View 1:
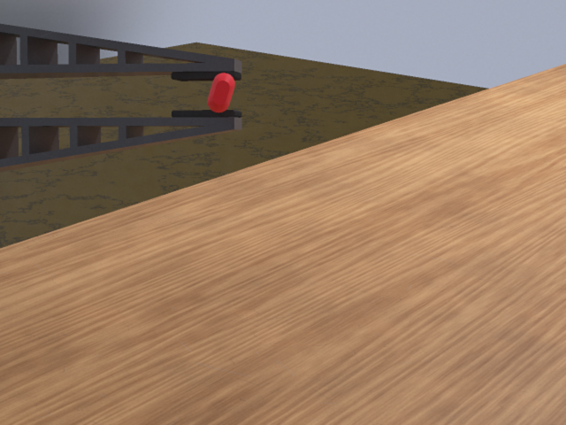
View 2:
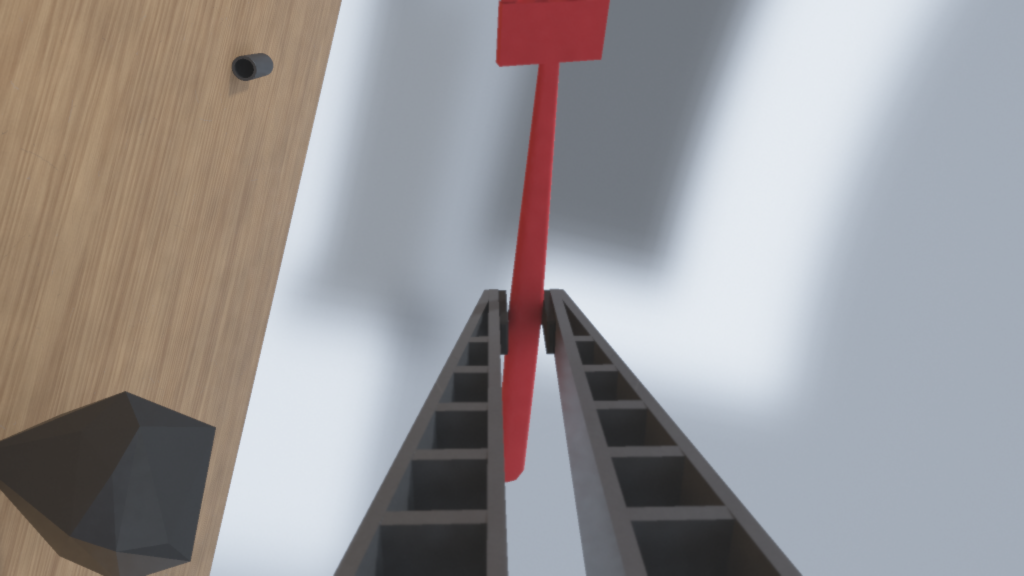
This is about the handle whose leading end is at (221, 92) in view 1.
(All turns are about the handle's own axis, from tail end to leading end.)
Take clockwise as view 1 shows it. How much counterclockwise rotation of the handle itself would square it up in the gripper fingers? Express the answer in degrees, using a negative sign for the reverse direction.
+17.2
